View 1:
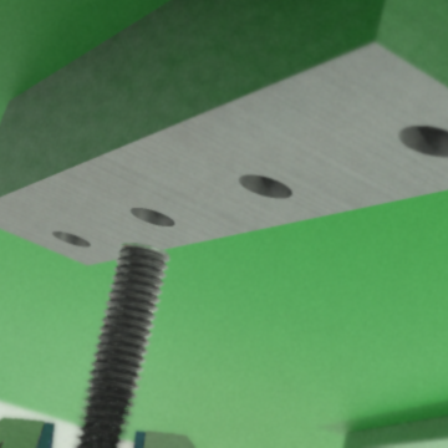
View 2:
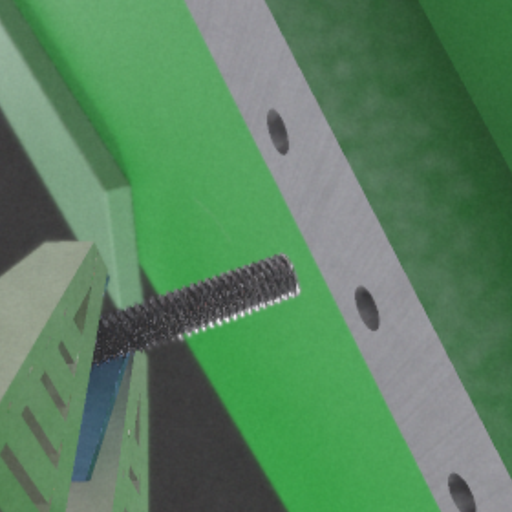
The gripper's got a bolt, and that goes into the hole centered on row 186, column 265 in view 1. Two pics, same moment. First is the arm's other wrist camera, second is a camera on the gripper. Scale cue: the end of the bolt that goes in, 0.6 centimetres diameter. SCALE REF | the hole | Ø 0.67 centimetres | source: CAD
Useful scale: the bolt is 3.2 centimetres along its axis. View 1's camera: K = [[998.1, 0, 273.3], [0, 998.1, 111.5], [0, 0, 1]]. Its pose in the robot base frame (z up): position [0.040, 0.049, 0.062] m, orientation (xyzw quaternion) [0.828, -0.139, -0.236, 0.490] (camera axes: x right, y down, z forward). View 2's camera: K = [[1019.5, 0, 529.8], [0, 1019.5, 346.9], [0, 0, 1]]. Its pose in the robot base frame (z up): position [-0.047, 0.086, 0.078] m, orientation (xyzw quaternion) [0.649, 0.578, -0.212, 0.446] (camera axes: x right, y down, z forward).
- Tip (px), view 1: (145, 249)
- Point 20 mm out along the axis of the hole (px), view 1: (218, 349)
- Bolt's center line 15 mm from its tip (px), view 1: (113, 382)
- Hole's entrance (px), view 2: (367, 308)
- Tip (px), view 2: (290, 273)
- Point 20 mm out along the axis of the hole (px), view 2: (231, 357)
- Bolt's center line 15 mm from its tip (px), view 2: (173, 315)
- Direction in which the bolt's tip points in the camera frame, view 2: [0.83, -0.36, 0.43]
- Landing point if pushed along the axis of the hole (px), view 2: (371, 247)
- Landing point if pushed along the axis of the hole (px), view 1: (175, 158)

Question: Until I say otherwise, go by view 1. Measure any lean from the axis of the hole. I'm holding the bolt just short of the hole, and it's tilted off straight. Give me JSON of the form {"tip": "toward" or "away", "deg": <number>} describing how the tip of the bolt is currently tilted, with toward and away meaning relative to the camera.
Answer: {"tip": "toward", "deg": 2.8}

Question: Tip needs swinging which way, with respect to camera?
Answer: Away from the camera.
